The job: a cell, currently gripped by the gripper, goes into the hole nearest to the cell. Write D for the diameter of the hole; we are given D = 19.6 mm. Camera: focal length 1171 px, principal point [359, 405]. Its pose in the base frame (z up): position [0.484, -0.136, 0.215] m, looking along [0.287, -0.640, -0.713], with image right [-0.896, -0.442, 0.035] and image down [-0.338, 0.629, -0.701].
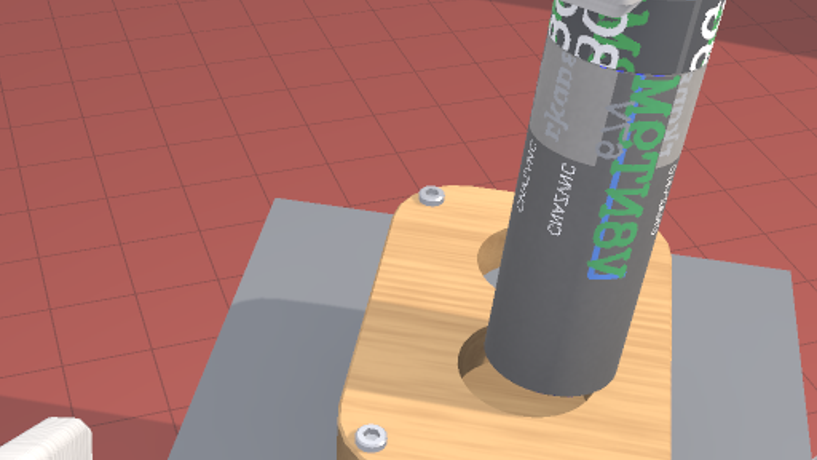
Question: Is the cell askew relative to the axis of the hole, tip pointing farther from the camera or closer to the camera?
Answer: Closer
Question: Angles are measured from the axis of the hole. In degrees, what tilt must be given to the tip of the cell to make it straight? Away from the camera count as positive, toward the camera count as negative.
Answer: +7°
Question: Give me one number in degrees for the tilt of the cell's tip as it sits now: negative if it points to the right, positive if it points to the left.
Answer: +2°
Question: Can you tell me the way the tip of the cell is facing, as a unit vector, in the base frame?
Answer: [0.00, 0.13, -0.99]
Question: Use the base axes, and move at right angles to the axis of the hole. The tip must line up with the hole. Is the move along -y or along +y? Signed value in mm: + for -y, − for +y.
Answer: 0
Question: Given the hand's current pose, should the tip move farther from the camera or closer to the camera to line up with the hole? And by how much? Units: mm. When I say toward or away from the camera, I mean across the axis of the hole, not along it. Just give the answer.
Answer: 0 mm
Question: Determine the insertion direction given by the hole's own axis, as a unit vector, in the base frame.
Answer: [0.00, 0.00, -1.00]
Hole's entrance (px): [527, 366]
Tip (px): [549, 357]
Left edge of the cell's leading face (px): [484, 343]
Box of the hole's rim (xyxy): [457, 320, 597, 417]
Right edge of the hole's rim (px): [597, 380]
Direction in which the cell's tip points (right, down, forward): [-0.10, 0.78, 0.62]
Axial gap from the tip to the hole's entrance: 3 mm
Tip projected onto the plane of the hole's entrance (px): [546, 372]
